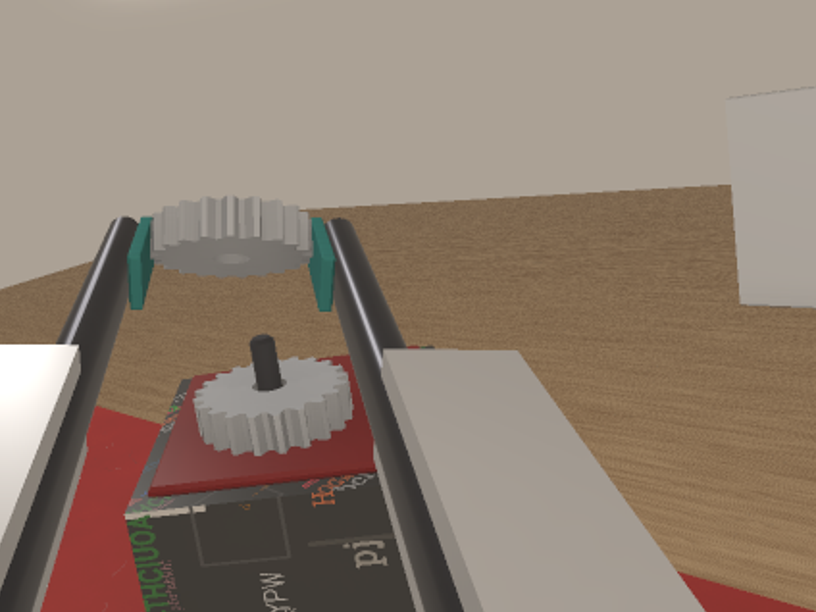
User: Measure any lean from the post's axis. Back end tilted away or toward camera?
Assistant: away
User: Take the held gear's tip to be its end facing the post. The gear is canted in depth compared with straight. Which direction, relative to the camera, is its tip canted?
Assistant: Toward the camera
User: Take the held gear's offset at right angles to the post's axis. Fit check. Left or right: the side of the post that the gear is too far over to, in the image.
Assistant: Left
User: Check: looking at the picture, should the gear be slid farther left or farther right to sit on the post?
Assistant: Farther right
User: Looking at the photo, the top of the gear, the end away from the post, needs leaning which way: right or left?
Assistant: left
